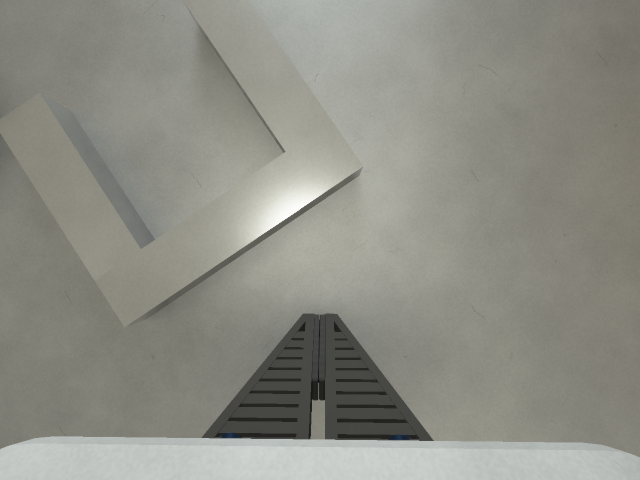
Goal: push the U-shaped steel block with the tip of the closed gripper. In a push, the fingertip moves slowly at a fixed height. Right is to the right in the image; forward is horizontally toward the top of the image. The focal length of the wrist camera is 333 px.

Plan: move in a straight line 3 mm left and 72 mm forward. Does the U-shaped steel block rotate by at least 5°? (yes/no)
yes

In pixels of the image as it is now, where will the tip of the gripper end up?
(311, 131)

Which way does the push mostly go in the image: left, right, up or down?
up

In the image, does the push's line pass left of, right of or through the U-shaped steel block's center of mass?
Right of it
